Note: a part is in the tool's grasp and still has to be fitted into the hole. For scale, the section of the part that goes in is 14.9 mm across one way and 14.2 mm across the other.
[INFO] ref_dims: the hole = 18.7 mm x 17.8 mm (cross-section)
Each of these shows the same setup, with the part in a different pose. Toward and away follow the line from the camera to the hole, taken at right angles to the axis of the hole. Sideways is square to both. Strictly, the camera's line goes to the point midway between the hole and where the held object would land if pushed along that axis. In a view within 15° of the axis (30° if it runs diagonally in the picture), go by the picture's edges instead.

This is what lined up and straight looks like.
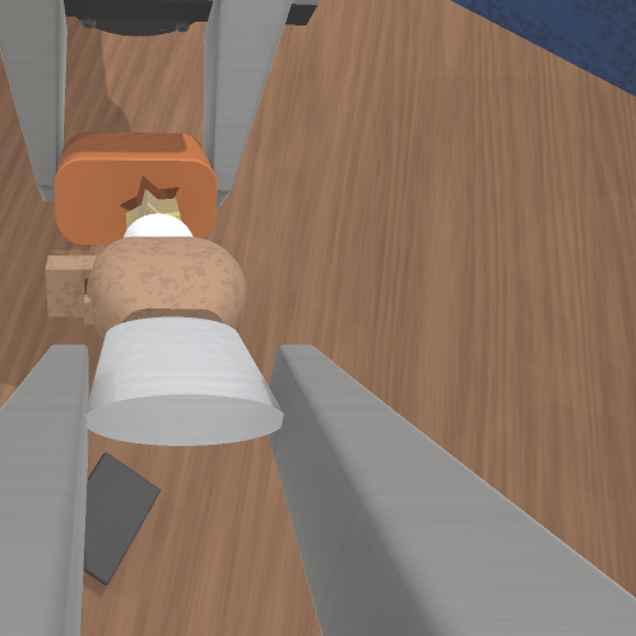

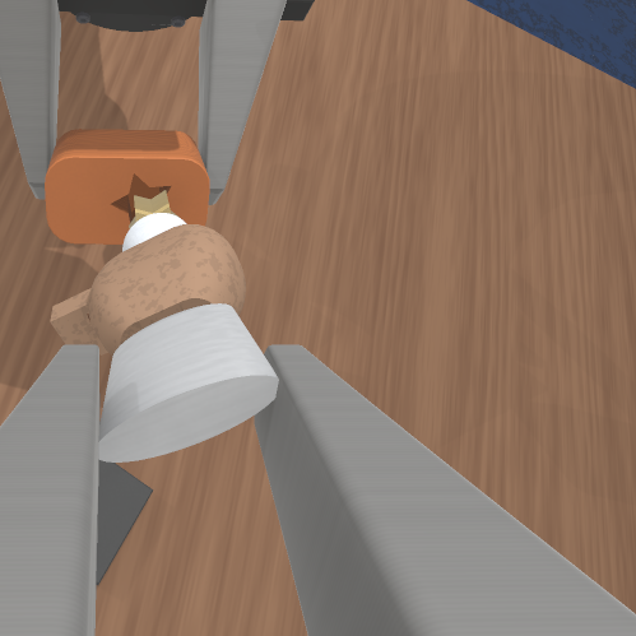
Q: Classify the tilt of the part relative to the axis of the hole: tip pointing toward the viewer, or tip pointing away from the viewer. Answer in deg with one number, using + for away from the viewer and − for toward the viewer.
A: 0

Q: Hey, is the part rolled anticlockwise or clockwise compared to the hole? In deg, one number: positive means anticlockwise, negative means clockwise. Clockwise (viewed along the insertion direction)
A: +29

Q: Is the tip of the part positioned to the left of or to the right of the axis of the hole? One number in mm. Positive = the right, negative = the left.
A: +2.5

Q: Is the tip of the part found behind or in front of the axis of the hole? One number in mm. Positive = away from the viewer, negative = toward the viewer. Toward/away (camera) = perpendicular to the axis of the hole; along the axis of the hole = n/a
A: +1.4

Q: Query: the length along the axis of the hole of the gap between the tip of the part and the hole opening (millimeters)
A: 3.9 mm

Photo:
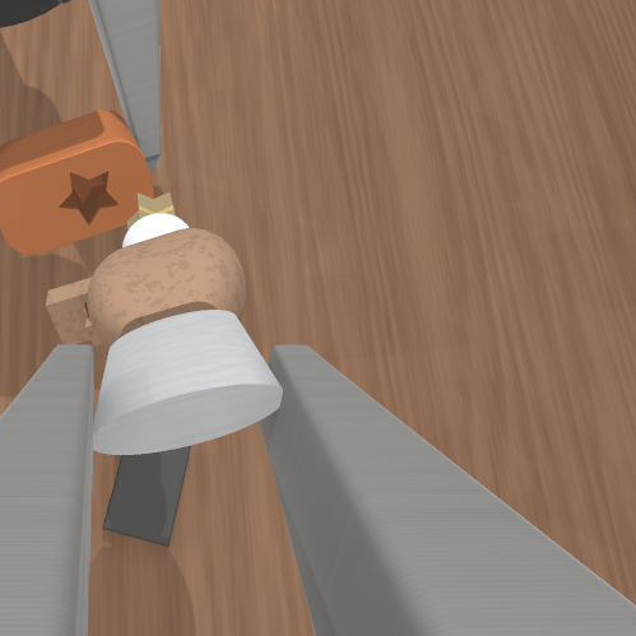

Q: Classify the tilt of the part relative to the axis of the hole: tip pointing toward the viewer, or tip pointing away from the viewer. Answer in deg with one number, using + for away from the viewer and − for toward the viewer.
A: +7

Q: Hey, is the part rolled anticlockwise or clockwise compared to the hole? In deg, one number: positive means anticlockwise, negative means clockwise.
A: +2

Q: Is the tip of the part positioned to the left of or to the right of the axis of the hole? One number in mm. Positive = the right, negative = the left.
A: +15.8

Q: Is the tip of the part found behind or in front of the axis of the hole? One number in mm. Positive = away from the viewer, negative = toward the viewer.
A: +6.5

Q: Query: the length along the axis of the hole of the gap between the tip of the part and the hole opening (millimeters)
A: 12.0 mm

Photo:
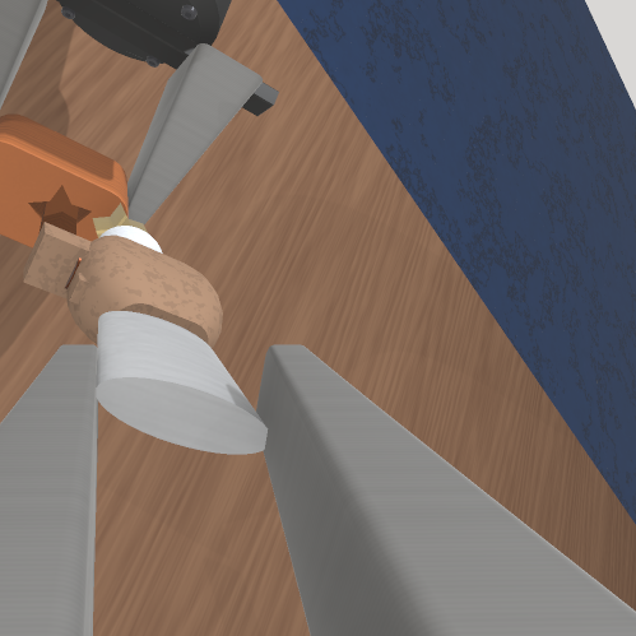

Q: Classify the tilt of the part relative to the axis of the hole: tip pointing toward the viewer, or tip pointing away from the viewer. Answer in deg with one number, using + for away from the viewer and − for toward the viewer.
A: +5

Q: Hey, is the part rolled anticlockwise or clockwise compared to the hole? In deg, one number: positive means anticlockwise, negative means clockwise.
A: -1

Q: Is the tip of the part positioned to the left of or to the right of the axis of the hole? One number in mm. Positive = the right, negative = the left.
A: +17.0

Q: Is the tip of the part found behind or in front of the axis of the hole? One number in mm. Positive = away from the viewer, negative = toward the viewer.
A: +0.1

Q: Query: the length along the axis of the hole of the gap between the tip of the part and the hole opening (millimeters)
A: 3.1 mm

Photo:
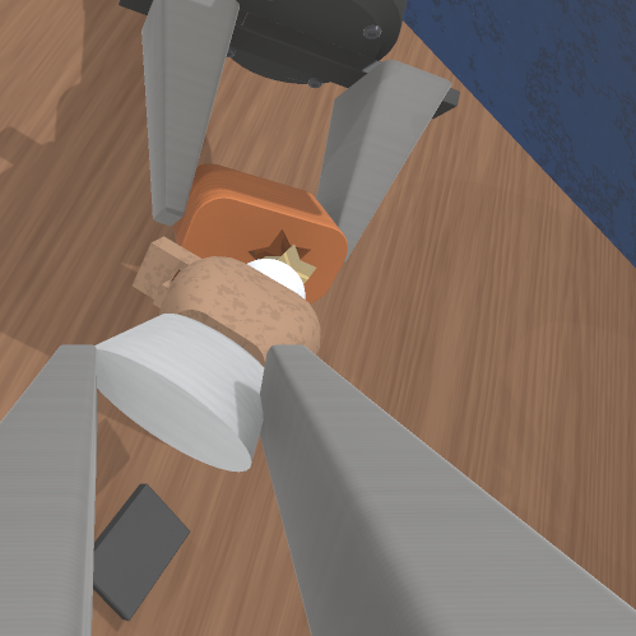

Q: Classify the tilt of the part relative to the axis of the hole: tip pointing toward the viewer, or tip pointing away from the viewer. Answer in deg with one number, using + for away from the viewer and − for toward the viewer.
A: +24

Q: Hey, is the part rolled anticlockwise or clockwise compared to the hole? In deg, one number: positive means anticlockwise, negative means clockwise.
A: -5

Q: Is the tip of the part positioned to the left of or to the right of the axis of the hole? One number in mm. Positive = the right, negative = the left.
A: +1.5

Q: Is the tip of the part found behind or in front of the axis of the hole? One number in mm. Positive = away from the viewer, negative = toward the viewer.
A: +1.6

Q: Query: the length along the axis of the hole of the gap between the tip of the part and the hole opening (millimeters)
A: 4.9 mm

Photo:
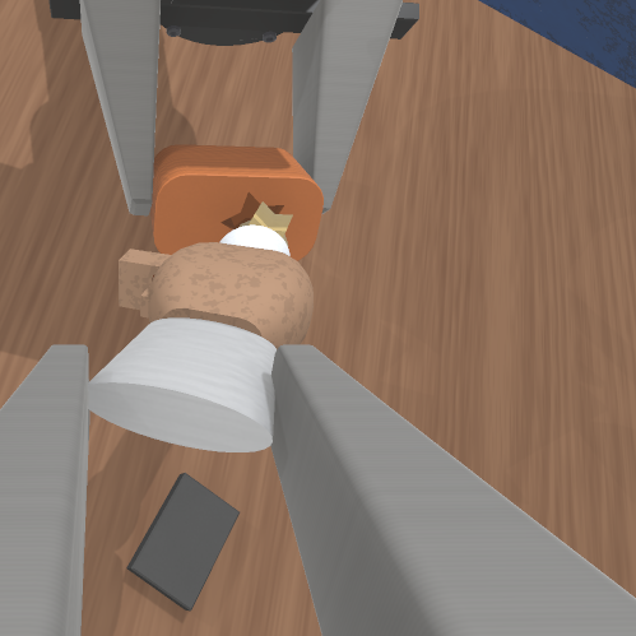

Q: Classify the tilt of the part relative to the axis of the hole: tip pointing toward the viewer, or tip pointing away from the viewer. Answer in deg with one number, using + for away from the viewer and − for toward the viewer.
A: +14

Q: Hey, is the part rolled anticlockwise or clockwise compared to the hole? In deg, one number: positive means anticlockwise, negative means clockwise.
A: +3

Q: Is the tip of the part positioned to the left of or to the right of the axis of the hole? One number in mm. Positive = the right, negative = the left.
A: +3.0

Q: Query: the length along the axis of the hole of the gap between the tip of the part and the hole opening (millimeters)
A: 3.0 mm

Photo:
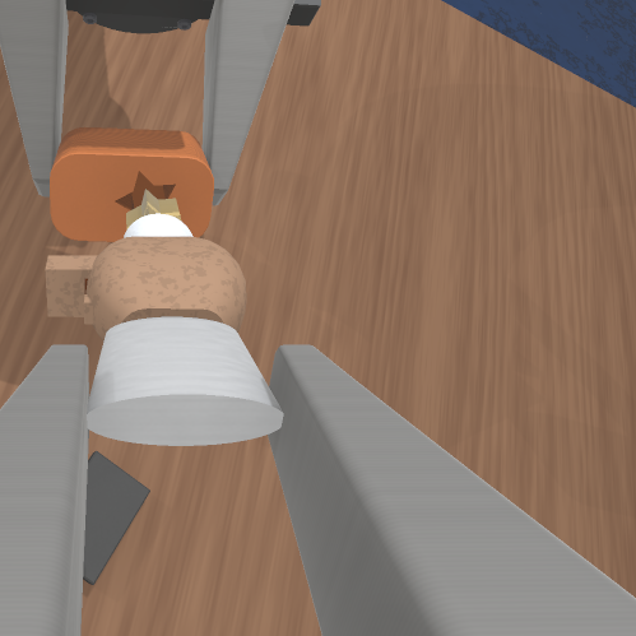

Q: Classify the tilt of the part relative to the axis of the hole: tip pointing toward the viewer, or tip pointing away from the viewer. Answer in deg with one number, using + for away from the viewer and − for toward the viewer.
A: 0

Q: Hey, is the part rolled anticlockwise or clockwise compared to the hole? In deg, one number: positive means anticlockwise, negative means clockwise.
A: +1

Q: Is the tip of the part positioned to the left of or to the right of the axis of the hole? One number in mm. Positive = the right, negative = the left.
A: +1.2

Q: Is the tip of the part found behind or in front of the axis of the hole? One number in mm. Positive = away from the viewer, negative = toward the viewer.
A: +1.6

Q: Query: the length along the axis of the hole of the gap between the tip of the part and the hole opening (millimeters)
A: 4.6 mm

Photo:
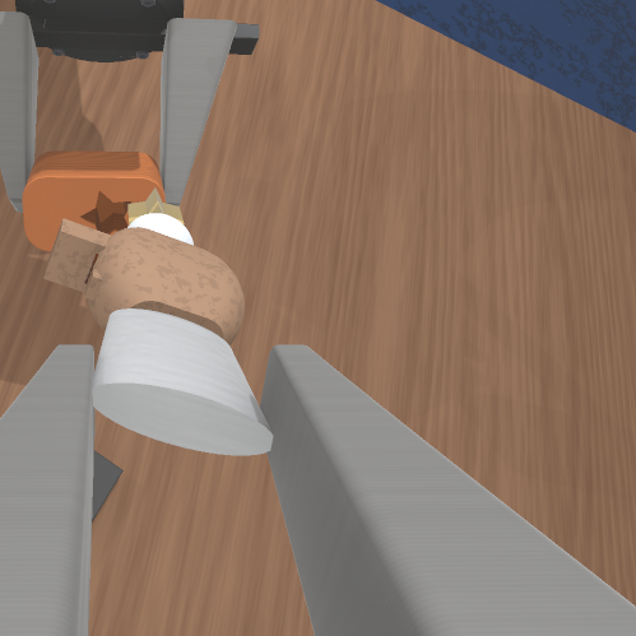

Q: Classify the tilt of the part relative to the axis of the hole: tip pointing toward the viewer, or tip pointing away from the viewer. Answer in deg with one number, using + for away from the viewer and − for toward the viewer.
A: 0

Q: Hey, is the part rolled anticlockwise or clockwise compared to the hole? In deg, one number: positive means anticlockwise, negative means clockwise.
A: -21

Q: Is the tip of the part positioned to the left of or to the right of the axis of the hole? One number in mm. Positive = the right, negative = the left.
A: +14.0

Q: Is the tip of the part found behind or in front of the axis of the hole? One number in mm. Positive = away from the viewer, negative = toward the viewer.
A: -11.2

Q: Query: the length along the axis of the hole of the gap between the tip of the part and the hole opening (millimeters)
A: 27.4 mm
